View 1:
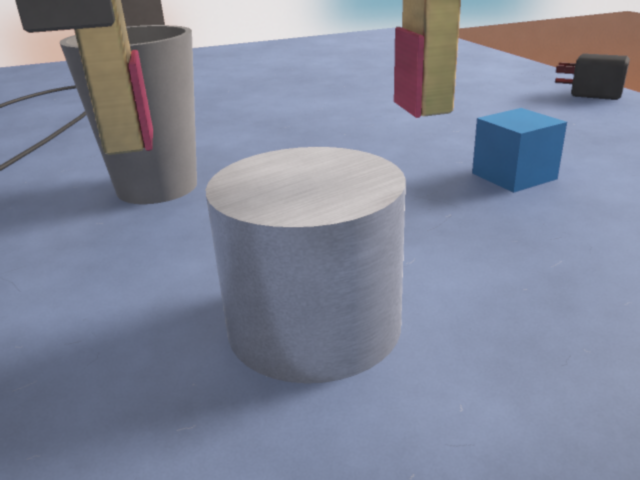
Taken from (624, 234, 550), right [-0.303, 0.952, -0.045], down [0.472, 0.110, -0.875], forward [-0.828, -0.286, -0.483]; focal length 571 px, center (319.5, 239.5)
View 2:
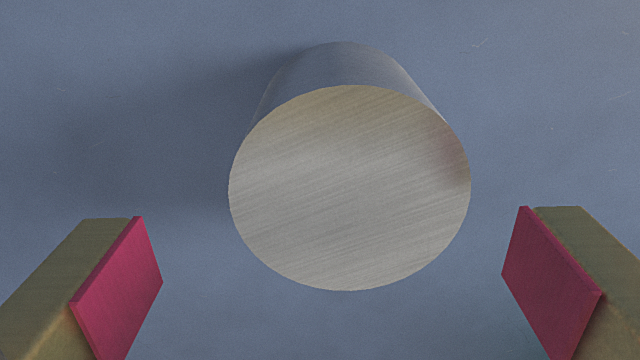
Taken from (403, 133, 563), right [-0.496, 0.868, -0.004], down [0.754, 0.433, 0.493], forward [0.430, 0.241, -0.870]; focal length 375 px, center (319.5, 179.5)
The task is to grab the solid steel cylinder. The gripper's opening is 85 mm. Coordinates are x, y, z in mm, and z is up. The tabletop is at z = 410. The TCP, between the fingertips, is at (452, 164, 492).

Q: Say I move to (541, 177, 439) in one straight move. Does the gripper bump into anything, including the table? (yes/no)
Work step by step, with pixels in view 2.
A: Path of the gripper's tip: (329, 245) to (257, 310)
Height above the table: 82 mm to 29 mm
After 40 mm, a finger hits the solid steel cylinder at (421, 268).
Answer: yes
